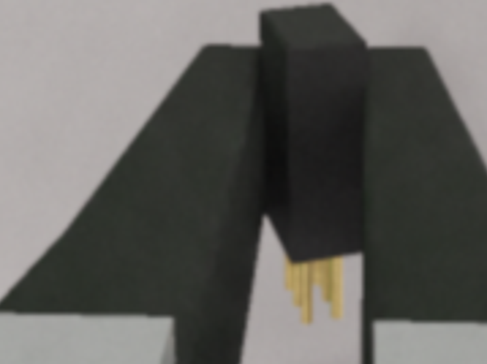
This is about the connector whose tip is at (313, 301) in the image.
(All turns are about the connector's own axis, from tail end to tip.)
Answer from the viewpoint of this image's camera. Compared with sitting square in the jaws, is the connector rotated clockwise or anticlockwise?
anticlockwise

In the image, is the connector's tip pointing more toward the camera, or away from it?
away

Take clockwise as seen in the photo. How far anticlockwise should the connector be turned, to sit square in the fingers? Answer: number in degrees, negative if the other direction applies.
-19
